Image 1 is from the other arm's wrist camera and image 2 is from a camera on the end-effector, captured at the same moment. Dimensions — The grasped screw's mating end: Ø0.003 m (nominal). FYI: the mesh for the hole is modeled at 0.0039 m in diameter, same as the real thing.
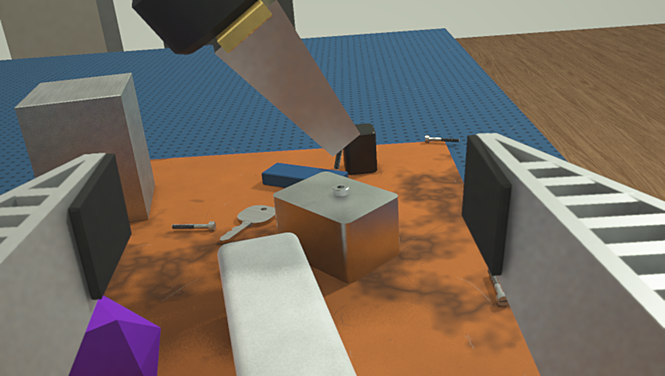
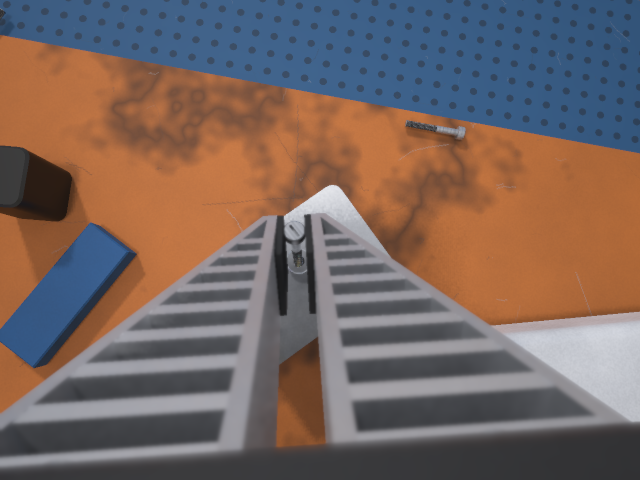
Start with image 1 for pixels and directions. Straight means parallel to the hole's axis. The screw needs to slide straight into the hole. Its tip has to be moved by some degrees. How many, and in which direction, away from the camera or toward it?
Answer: 4 degrees, away from the camera.

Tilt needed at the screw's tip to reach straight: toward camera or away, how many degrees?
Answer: Away, 4°

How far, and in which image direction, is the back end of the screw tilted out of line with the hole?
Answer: 14° to the right

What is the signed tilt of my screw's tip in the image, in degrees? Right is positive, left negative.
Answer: -14°

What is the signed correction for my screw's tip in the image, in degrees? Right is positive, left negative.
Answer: 14°

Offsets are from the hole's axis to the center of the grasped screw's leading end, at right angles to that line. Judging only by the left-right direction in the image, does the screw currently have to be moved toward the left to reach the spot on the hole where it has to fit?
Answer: No

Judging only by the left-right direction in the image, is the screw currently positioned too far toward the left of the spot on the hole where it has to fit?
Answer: Yes

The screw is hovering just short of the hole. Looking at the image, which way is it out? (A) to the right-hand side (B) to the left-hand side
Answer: B
